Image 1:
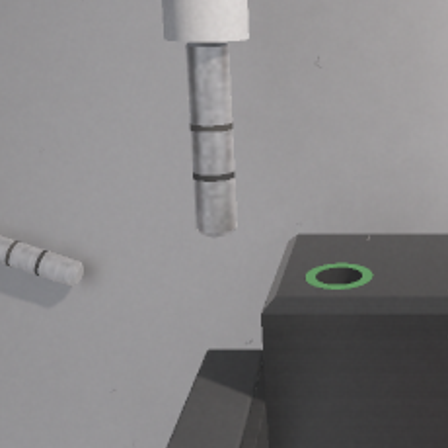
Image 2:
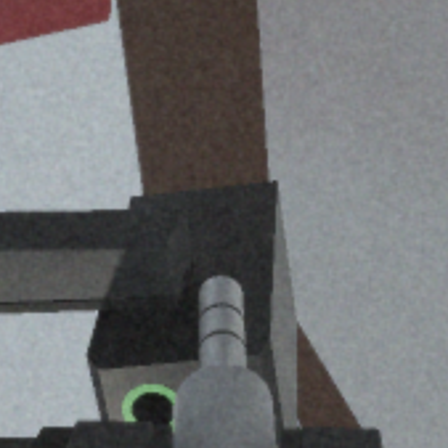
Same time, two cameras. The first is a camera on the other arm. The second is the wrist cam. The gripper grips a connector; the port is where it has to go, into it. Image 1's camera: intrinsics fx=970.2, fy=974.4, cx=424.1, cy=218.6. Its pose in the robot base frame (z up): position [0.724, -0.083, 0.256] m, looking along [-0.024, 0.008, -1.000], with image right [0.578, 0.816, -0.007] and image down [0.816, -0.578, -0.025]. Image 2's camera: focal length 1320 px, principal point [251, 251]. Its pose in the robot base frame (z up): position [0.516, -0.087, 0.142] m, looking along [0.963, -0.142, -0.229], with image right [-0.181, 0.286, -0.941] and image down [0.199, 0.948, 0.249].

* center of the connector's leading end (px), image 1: [217, 233]
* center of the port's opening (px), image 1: [339, 276]
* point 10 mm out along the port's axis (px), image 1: [337, 210]
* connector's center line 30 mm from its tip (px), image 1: [206, 38]
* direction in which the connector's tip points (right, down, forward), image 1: [-0.01, 0.97, 0.26]
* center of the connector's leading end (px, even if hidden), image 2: [220, 292]
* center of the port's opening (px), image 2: [153, 410]
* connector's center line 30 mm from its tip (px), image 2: [223, 405]
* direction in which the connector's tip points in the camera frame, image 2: [-0.03, -0.45, 0.89]
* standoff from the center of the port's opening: 1.6 mm
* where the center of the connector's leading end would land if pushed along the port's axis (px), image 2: [221, 287]
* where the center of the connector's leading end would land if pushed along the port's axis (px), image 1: [217, 243]
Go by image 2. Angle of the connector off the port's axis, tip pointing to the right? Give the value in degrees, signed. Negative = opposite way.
-4
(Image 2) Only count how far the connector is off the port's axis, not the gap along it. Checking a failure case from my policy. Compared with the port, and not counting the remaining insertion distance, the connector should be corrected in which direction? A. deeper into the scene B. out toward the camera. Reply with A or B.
A
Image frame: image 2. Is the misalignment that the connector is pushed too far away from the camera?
No
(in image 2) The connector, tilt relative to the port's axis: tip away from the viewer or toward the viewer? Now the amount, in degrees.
away, 1°
